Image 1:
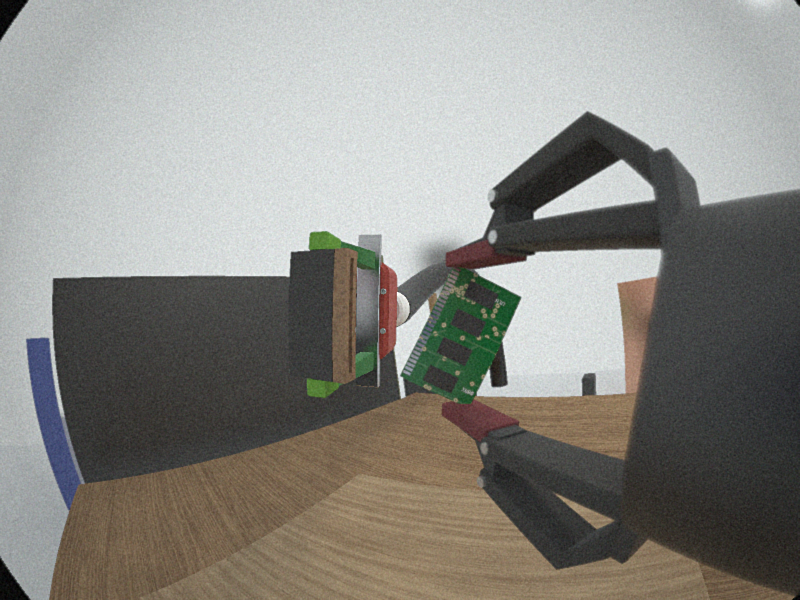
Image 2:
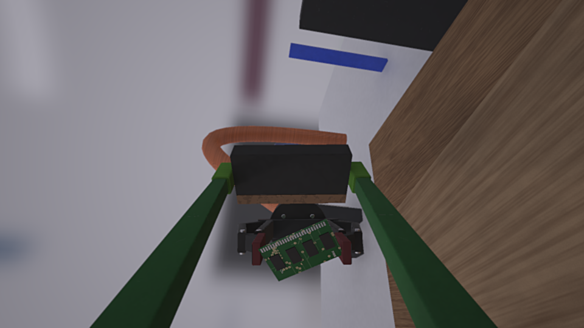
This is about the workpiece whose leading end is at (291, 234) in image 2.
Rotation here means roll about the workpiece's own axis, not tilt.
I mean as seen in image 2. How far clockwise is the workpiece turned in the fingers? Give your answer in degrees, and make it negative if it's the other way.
-4
